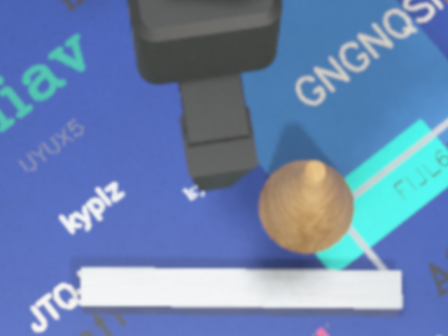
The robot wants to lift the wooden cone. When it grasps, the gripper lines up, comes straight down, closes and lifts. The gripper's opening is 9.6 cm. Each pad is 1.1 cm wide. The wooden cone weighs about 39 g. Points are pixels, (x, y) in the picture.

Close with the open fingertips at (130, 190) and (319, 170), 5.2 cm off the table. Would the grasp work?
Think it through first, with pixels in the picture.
Way in: a finger hits the wooden cone at (323, 167).
Answer: No.
